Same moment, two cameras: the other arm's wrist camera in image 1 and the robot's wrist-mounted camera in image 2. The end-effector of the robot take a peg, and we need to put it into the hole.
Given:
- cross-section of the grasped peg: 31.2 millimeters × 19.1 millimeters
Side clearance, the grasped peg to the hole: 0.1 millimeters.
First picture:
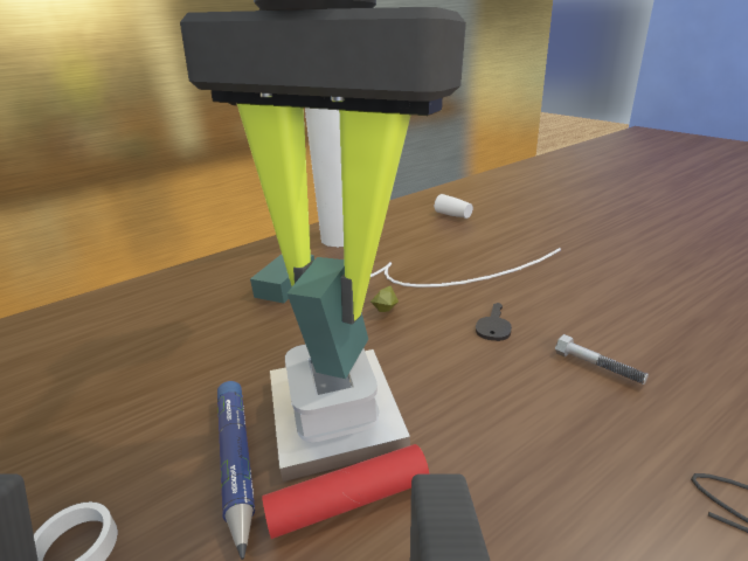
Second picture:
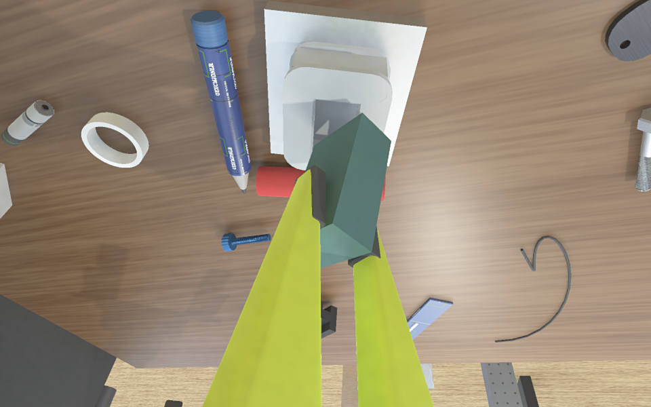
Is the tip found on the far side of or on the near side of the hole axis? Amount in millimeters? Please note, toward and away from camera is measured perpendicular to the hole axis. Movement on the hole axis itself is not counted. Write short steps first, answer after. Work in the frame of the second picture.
The second picture: tip at (351, 143), hole at (333, 131)
The first picture: tip at (342, 355), hole at (330, 372)
Let g be the gap along the axis, d the offset away from the second picture's camera, and s the offset to the right in the second picture
s ≈ 8.8 mm
In the second picture it looks 4.1 mm out along the axis: 0.6 g + 0.8 d - 0.03 s = 4.1
In the first picture it looks 8.1 mm out along the axis: 0.77 g - 0.64 d + 0.09 s = 8.1
Solving: g = 8.6 mm, d = -1.0 mm
=> Near side, 1.0 mm
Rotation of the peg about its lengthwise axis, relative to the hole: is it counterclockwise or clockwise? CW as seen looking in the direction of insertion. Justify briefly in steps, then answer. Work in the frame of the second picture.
Across its tip, its midline runs from (336, 129) to (365, 155)
Matched to the hole, that would run from (331, 138) to (372, 147)
So it's rolled about 39° clockwise
=> Clockwise
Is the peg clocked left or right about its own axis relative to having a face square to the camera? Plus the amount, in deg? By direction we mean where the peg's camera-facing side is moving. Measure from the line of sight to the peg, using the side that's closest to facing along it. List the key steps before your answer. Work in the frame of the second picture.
Across its tip, its midline runs from (336, 129) to (365, 155)
Square to the camera, that would run from (331, 137) to (371, 148)
So it's rolled about 34° right
=> Right, 34°
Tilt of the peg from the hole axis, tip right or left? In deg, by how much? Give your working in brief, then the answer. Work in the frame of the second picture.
Tip at (351, 143)
50 mm back along its center line: (326, 232)
If it were straight, that would be at (347, 229)
The difference has a component of 20.1 px left
At about 2.7 px/mm, that's 20.1 / 2.7 = 7.4 mm
Its back end leans asin(7.4 / 50) = 9° that way, so its tip points right
=> Right, 9°
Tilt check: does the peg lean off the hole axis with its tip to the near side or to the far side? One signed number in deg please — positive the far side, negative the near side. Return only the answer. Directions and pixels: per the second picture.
-5
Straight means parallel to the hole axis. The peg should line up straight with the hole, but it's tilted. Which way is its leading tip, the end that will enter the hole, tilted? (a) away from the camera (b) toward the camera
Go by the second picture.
b
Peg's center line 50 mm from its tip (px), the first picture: (322, 287)
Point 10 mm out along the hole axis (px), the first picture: (328, 358)
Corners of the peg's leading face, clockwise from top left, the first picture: (340, 334), (368, 339), (345, 379), (315, 372)
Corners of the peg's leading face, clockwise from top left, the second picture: (314, 145), (362, 112), (391, 140), (342, 168)
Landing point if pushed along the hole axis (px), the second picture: (352, 131)
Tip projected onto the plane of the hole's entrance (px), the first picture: (344, 367)
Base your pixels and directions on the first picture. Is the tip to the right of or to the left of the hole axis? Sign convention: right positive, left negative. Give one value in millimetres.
8.5
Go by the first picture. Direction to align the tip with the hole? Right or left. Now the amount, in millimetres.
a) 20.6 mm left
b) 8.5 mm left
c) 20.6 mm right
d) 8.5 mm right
b
